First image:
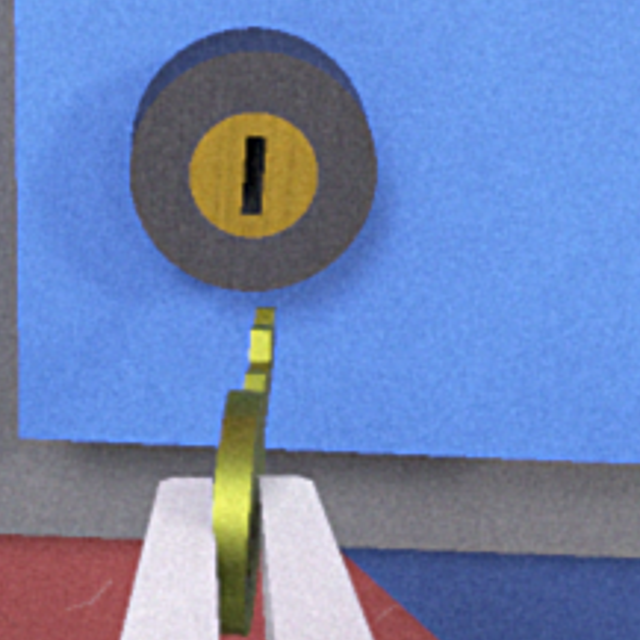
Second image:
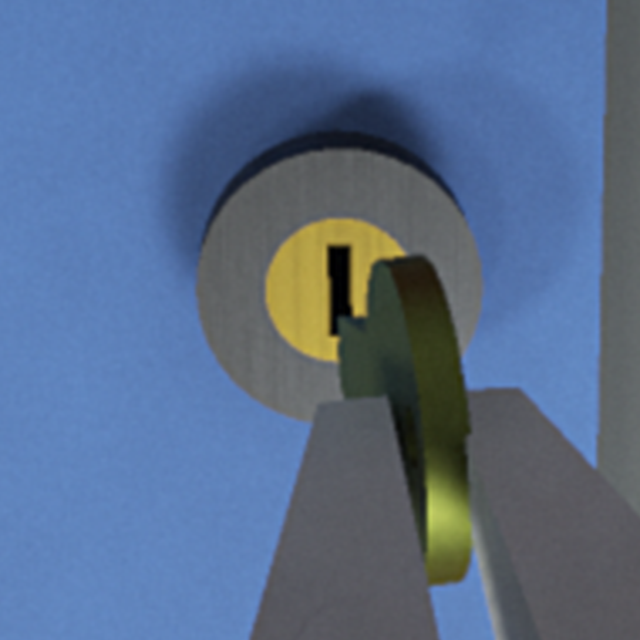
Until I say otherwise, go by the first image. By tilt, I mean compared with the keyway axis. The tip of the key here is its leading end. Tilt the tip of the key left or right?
Left

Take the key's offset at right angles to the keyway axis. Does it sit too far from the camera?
Yes.

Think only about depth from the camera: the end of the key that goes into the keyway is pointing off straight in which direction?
Toward the camera

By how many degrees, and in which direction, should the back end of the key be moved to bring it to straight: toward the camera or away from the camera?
10°, toward the camera

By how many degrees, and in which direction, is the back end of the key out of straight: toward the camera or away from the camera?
10°, away from the camera
